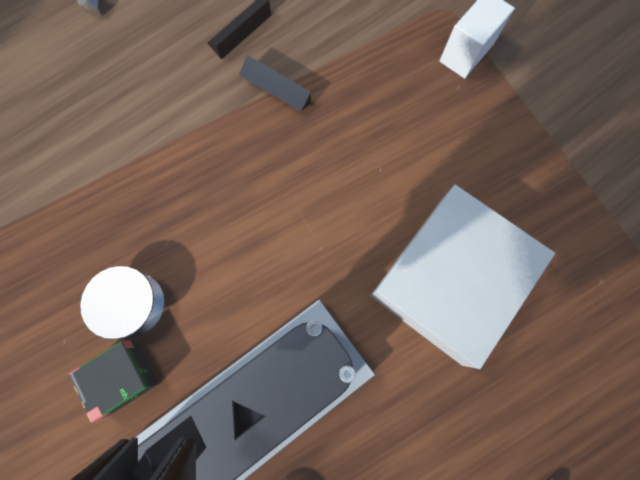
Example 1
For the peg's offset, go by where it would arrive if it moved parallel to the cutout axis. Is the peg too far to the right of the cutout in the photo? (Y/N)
N

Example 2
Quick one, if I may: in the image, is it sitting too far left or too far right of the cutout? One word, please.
left

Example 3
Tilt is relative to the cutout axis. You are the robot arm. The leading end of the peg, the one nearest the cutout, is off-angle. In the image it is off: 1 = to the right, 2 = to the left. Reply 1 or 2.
2

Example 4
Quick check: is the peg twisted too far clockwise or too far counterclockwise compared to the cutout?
clockwise

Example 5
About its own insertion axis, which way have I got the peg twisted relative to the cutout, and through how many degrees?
Clockwise, through 37 degrees.

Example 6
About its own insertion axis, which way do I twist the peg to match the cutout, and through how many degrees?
Counterclockwise, through 37 degrees.
